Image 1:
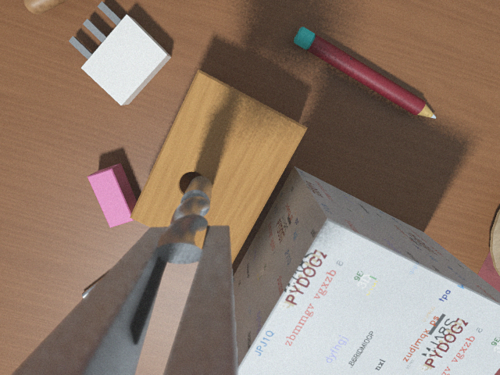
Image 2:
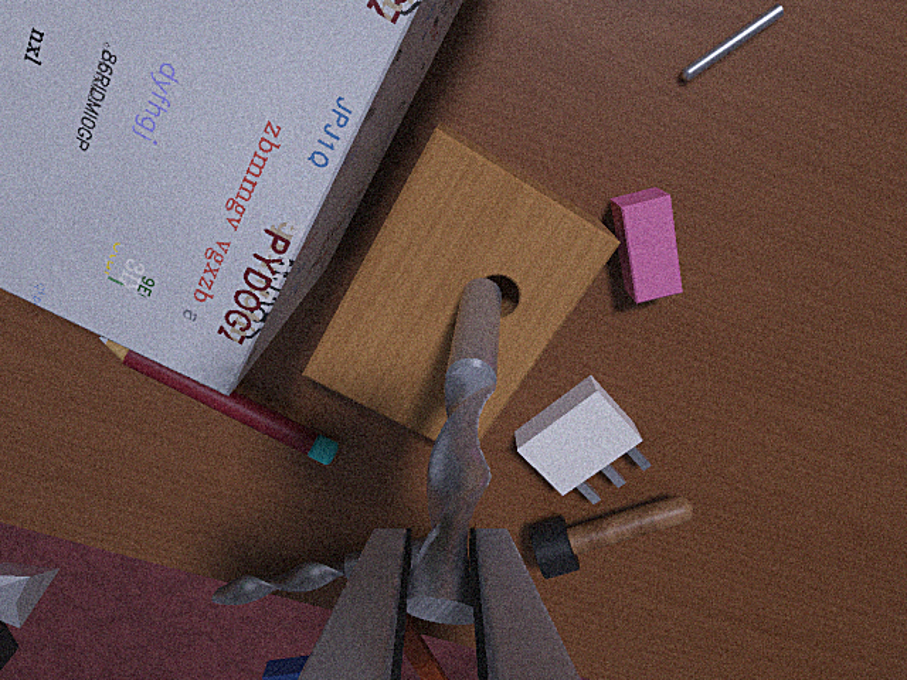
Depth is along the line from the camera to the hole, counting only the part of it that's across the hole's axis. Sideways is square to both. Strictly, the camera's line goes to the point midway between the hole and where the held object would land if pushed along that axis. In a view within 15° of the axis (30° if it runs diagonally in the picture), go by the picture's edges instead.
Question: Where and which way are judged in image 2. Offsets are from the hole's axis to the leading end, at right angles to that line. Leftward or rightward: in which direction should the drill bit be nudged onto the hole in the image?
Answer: Rightward
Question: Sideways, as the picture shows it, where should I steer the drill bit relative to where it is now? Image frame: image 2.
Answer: Further right
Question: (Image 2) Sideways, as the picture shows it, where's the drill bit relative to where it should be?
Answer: Too far left
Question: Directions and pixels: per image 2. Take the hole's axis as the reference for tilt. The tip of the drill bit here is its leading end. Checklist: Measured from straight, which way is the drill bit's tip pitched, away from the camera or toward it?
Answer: The tip is pitched 5° toward the camera.
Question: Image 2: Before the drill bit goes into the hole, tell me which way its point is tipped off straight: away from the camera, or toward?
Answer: Toward
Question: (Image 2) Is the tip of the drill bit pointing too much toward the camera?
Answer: Yes
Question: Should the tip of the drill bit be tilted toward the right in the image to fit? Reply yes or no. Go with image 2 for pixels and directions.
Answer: no
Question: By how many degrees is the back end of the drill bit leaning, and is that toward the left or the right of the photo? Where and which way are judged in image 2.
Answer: 5°, toward the left.
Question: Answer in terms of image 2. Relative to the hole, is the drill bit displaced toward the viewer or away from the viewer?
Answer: Toward the viewer
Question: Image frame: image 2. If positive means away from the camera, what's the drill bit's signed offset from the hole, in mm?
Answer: -1.8 mm
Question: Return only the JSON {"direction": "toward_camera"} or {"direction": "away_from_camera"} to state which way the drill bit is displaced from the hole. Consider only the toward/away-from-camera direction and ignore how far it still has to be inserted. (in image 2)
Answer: {"direction": "toward_camera"}
